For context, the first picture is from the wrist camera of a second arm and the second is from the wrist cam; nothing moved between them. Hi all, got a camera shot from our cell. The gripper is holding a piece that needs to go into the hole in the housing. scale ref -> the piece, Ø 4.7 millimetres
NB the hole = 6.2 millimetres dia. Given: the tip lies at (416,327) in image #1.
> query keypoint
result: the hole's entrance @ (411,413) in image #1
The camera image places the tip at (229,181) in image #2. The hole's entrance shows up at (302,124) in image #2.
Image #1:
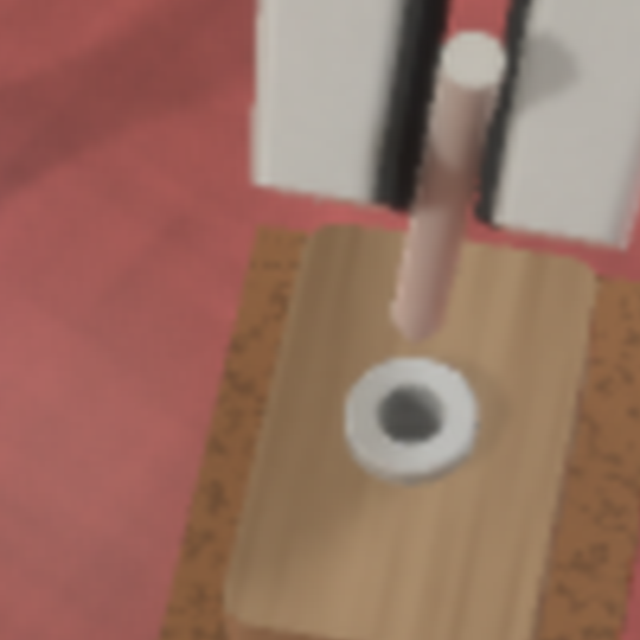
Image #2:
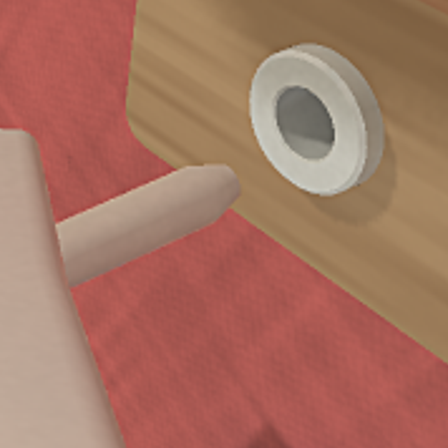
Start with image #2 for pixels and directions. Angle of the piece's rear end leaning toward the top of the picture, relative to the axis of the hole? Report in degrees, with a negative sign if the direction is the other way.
-1
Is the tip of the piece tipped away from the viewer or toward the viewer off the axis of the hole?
toward
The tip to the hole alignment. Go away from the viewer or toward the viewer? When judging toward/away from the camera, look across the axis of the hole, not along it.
away
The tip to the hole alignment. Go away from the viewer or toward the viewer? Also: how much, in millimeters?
away, 1.6 mm
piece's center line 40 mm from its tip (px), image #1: (466,93)
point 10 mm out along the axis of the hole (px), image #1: (410,354)
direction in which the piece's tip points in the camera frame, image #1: [-0.08, 0.25, 0.97]
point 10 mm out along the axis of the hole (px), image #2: (210,162)
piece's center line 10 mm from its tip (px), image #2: (119,230)
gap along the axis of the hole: 10.5 mm
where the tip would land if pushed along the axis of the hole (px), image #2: (325,140)
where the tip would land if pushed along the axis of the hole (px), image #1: (417,390)
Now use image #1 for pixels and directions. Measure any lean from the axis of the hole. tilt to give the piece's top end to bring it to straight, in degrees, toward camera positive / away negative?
-7°
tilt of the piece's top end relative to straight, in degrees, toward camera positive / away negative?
+7°
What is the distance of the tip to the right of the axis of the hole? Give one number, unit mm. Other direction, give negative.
0.6
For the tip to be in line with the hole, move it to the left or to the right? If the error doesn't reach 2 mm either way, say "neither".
neither
